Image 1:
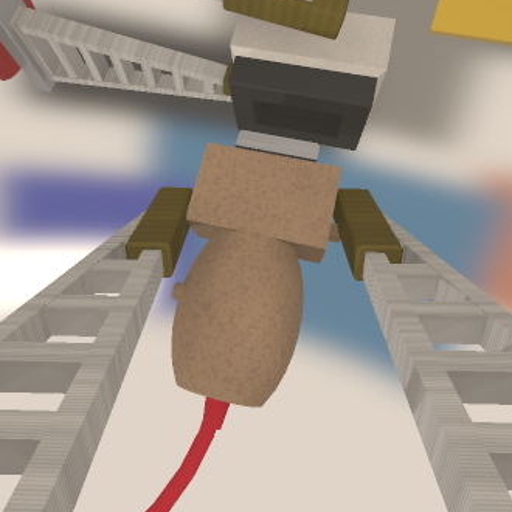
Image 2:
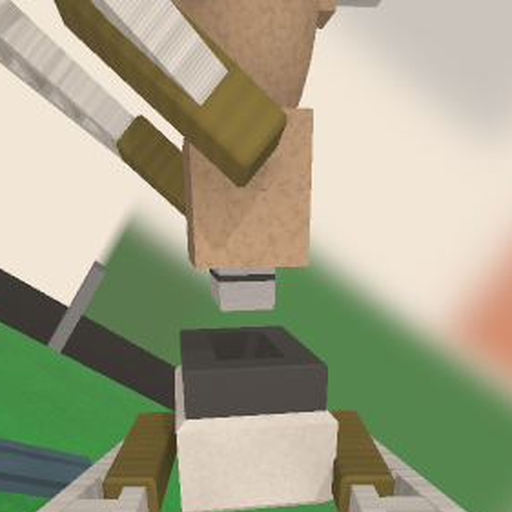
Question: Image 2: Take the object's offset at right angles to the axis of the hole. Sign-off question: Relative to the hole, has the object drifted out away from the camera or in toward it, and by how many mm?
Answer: In toward the camera, 2.5 mm

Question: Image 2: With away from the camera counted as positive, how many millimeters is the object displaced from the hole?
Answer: -2.5 mm
